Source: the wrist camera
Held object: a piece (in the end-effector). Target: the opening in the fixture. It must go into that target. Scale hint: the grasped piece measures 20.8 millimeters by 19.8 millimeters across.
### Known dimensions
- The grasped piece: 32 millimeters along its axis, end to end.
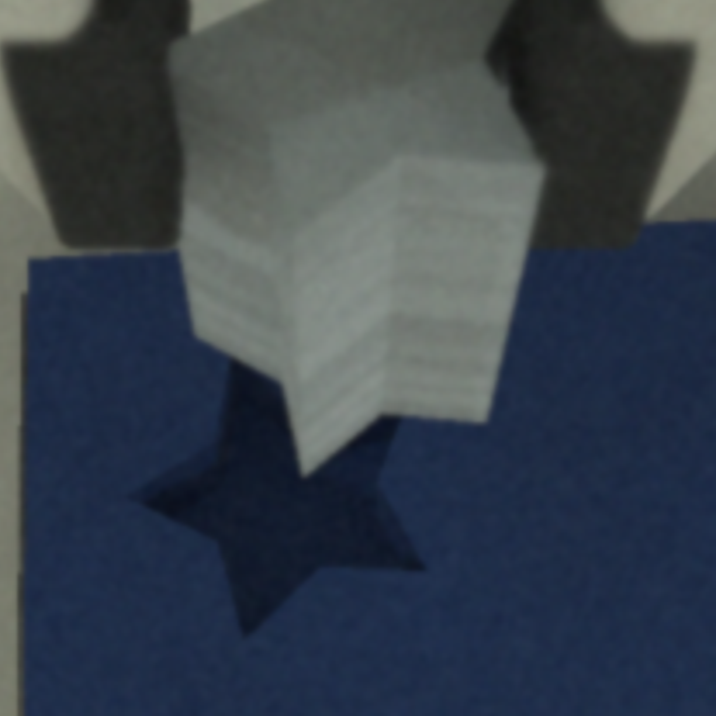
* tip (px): (354, 335)
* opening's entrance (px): (287, 487)
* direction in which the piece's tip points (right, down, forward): [-0.01, 0.37, 0.93]
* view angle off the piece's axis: 26°
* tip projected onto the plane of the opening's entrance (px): (353, 467)
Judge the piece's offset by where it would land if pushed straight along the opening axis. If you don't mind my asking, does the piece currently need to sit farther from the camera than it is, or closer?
closer
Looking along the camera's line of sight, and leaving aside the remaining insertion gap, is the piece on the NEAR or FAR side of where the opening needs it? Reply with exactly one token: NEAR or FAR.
FAR
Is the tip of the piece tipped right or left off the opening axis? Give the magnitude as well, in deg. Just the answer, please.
left, 1°
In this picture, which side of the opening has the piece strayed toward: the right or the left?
It has strayed toward the right.
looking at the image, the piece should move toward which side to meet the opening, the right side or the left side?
the left side
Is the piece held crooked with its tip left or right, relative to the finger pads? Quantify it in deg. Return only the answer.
left, 1°
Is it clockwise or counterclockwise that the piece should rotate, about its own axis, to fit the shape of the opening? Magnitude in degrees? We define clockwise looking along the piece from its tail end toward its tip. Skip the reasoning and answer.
counterclockwise, 4°
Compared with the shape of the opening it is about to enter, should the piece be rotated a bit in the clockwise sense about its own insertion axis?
No
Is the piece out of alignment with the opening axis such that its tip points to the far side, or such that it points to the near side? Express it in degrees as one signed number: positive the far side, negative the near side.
-1
